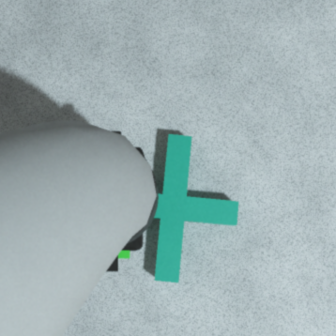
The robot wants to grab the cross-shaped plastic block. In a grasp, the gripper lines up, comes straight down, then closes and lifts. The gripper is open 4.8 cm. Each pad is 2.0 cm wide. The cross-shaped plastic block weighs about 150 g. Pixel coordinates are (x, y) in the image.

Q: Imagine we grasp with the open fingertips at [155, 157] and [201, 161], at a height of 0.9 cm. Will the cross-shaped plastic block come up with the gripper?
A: Yes.
